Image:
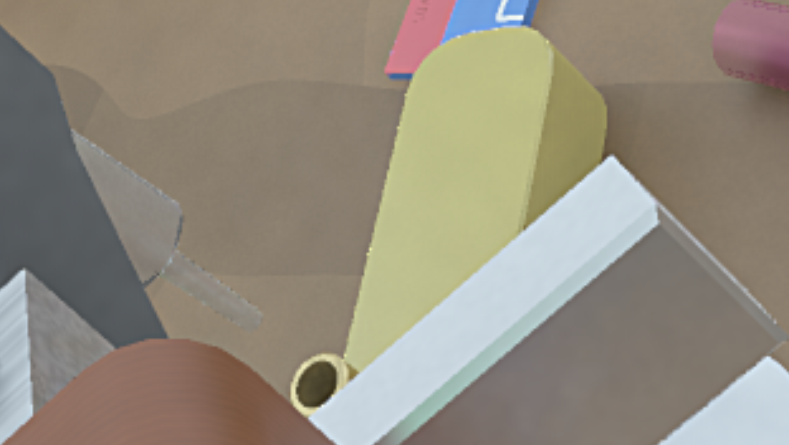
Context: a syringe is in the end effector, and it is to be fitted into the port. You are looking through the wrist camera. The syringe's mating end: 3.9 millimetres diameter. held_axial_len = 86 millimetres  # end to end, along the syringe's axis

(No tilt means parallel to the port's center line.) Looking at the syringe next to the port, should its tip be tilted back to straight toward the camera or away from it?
Its tip should be tilted back away from the camera.
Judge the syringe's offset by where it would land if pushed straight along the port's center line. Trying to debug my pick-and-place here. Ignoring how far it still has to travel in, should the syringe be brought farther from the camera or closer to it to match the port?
Closer
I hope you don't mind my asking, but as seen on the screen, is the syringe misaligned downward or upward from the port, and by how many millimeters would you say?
Upward, 1.6 mm
